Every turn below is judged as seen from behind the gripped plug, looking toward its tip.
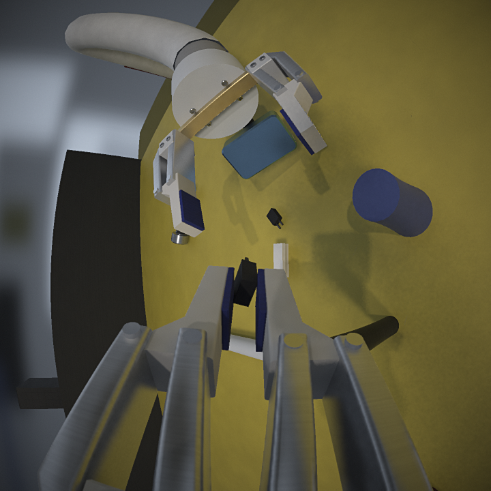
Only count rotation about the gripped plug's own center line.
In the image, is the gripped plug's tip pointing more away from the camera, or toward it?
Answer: Away
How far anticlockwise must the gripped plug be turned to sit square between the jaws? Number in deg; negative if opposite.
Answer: 16
